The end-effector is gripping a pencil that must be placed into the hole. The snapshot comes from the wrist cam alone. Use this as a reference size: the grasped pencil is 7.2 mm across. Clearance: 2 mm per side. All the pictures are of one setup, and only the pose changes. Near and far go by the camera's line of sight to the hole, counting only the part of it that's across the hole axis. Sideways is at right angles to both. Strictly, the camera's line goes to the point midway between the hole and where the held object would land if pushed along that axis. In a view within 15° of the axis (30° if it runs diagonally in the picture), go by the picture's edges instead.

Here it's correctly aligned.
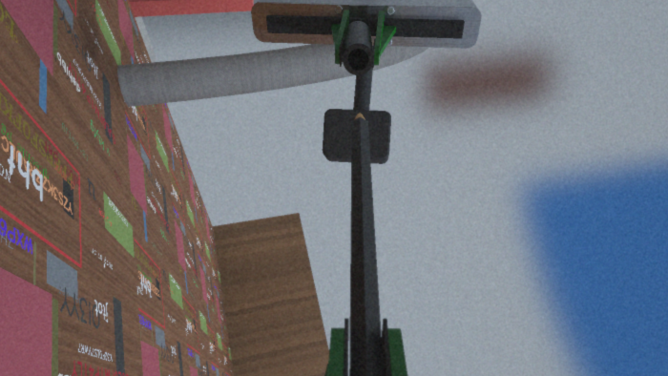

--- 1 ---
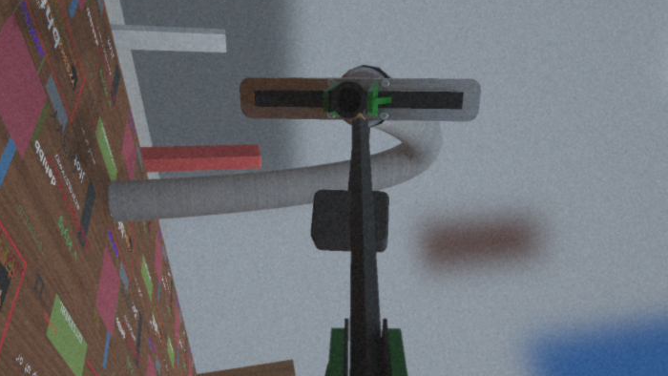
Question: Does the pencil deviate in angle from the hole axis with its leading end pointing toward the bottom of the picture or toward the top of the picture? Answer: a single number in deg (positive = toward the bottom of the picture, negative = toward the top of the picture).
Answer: -20
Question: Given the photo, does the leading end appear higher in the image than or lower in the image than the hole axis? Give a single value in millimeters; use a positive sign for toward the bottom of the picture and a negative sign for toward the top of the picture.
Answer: 4
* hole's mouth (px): (349, 100)
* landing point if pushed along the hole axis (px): (358, 109)
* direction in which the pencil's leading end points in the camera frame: [0.01, -0.62, 0.79]
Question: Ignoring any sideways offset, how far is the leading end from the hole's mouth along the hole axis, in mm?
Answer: Hard to tell when looking along the axis: about 23 to 45 mm. A look from the side would settle it.

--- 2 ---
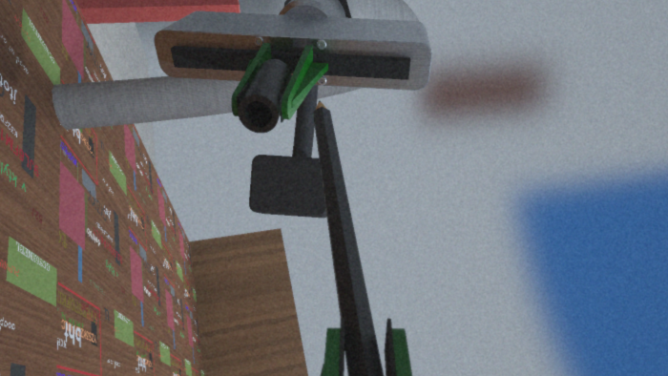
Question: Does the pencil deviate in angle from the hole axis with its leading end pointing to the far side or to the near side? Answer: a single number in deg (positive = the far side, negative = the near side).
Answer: 0
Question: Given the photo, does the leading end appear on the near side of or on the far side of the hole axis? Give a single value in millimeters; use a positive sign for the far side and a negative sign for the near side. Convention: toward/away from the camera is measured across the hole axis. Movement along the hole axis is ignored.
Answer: -15
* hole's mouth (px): (258, 114)
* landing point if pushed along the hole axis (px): (320, 98)
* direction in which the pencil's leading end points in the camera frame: [-0.12, -0.65, 0.75]
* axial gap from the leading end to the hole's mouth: 3 mm

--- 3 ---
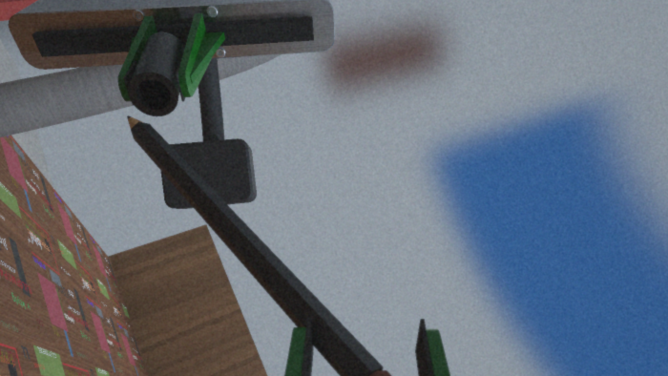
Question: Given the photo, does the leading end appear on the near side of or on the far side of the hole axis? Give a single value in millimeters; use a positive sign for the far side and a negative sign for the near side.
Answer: 6
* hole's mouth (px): (153, 95)
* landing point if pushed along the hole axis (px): (132, 104)
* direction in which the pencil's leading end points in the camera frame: [-0.64, -0.54, 0.54]
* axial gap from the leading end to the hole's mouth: 10 mm

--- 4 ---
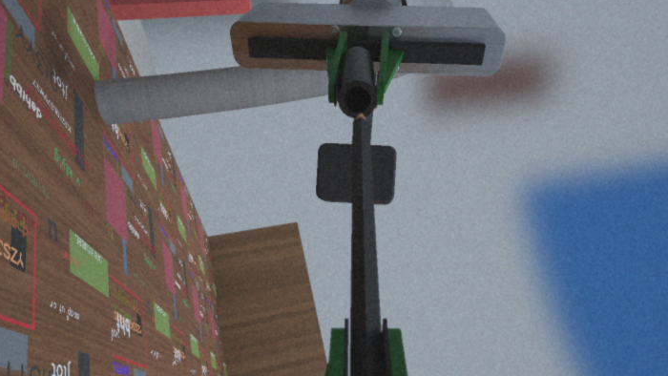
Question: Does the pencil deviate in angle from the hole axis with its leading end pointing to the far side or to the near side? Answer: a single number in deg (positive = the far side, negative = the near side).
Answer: 0
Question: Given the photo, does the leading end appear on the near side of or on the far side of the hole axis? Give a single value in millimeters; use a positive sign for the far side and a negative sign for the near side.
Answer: 1
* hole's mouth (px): (357, 100)
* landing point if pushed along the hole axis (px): (360, 103)
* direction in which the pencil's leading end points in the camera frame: [0.01, -0.62, 0.79]
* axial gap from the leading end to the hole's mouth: 10 mm
